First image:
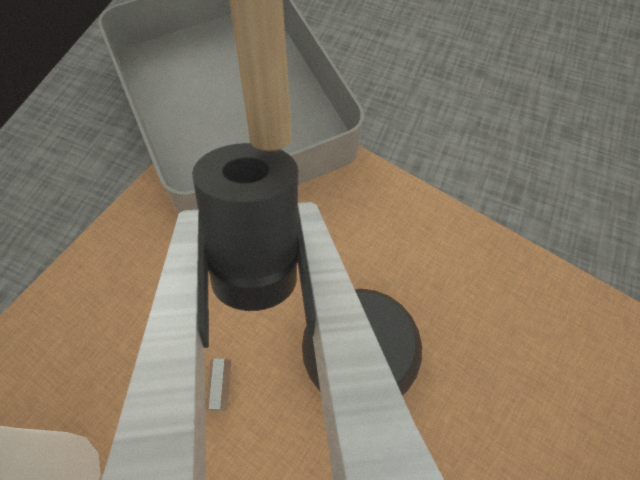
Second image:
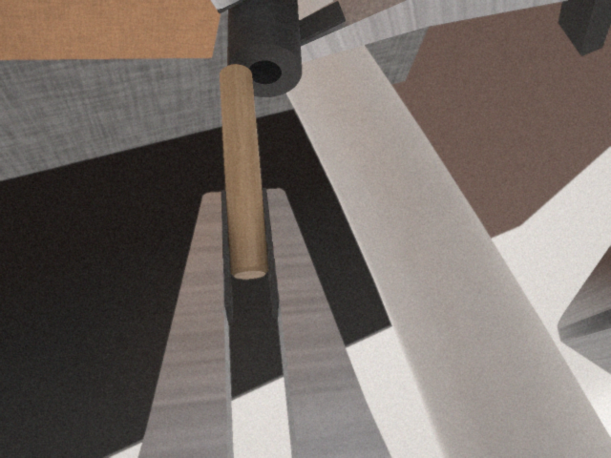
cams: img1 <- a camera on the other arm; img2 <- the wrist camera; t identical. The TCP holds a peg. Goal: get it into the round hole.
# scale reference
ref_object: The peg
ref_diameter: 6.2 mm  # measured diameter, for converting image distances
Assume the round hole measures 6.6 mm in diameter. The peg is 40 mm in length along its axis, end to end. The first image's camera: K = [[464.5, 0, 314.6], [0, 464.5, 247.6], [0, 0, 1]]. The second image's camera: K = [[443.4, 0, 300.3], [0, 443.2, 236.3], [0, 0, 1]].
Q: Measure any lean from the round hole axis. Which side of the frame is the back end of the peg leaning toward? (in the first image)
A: Left
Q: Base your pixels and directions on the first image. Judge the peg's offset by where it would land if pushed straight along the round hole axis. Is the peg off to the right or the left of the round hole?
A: It's off to the right.
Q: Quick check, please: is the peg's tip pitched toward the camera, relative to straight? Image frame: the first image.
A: No
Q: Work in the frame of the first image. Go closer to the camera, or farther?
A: Closer.
